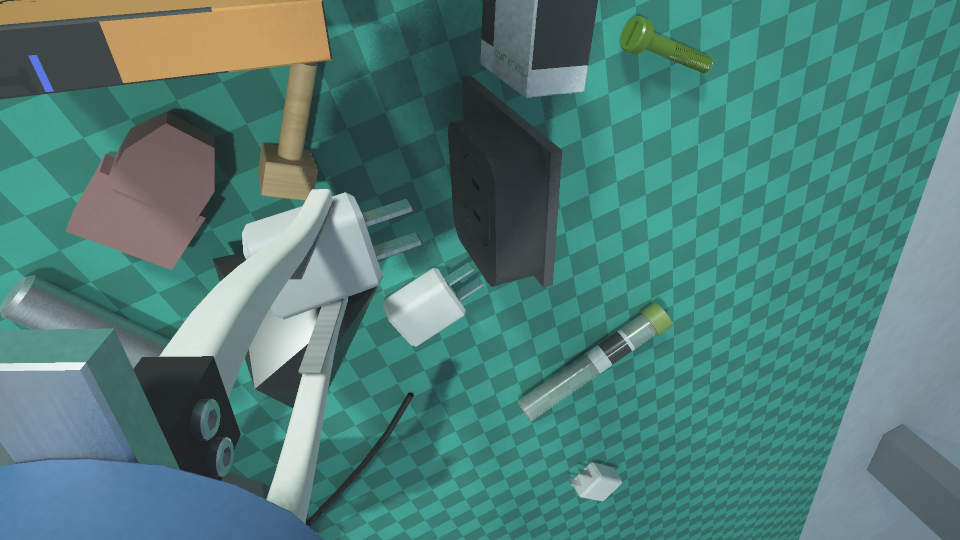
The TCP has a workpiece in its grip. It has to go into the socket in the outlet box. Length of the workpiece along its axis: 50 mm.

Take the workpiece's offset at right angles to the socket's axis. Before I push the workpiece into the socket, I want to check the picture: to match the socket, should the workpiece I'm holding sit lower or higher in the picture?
higher

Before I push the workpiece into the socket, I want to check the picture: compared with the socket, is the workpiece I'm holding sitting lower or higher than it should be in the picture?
lower

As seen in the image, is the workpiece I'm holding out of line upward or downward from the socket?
downward

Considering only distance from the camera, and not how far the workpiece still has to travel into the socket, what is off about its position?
It is too close to the camera

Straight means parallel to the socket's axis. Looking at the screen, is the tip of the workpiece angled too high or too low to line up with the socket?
Too high

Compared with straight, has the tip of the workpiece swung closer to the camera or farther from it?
closer

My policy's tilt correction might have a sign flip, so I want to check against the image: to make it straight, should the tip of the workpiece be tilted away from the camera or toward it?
The tip should be tilted away from the camera.
